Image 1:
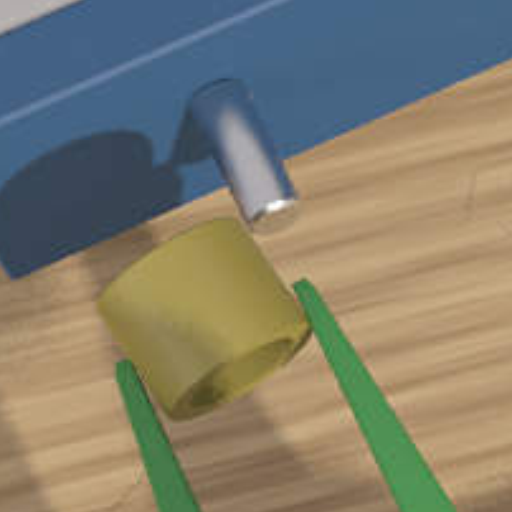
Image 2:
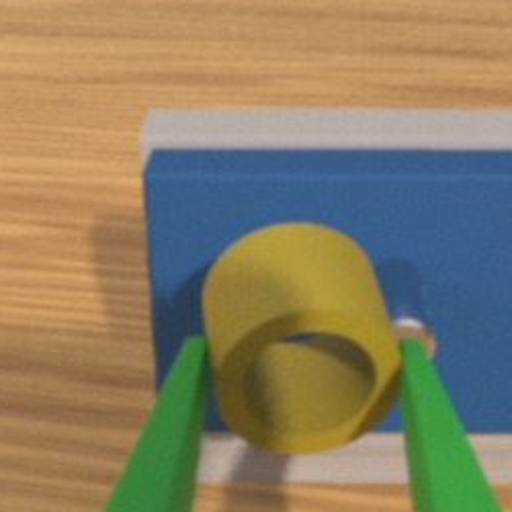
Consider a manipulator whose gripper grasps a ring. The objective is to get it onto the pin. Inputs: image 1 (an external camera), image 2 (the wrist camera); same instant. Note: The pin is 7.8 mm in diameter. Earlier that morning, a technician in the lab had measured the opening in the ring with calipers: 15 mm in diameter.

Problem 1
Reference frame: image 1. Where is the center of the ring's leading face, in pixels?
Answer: x=168, y=264
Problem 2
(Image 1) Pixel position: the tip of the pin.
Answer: x=277, y=220
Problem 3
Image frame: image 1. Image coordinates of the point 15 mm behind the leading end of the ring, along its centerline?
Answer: x=233, y=360
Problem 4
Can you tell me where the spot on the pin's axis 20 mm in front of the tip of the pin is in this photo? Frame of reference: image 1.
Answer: x=338, y=347
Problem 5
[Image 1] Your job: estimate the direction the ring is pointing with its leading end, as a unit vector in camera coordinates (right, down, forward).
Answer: [-0.58, -0.81, 0.12]
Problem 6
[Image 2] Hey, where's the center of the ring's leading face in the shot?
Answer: x=289, y=294
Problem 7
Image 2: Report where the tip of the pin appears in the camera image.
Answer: x=404, y=348
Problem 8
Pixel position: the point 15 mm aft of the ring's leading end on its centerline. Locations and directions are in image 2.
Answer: x=307, y=374
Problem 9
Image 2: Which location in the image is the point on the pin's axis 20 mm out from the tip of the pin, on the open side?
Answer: x=418, y=431
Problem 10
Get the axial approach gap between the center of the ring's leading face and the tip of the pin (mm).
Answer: 4.1 mm
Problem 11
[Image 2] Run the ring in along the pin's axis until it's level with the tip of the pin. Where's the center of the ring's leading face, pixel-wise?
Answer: x=289, y=281
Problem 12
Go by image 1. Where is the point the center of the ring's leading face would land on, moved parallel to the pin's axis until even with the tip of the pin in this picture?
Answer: x=156, y=238
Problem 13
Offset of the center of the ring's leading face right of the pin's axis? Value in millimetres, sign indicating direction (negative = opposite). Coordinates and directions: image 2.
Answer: -13.8
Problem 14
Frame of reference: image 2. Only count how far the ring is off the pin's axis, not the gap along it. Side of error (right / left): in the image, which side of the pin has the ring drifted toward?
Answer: Left
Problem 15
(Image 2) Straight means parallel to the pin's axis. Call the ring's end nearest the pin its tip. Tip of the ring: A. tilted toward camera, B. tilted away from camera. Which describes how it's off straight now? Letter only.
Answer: A
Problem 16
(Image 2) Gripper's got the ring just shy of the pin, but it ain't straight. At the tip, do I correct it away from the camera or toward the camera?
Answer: Away
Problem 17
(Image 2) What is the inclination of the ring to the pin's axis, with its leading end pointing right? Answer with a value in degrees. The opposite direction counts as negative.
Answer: -7.4
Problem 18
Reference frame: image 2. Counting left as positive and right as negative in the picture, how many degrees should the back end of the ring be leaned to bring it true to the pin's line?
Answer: 7.4°
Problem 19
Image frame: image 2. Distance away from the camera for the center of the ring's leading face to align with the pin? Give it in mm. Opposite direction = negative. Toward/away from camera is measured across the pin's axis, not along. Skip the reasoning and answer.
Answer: 10.6
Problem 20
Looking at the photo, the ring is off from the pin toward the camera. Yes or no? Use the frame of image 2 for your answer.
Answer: Yes
